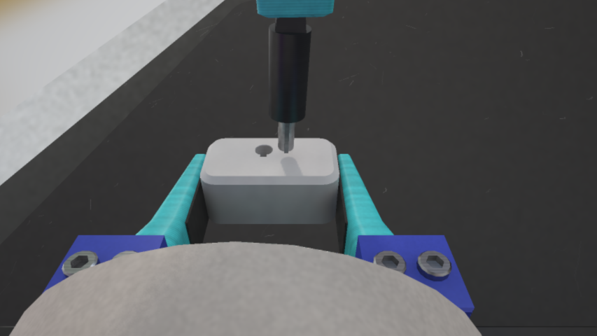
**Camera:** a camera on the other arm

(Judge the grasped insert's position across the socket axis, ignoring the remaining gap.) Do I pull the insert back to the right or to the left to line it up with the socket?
left
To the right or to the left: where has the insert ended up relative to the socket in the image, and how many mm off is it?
To the right, 6.0 mm
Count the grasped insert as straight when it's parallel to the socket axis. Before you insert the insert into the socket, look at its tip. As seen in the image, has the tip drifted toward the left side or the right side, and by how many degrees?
The left side, 3 degrees
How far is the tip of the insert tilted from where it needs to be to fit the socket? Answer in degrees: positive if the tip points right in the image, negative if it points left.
-3°
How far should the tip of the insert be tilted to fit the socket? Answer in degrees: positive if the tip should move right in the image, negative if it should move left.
+3°
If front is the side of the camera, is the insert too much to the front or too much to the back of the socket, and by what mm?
Too much to the front, 3.0 mm.
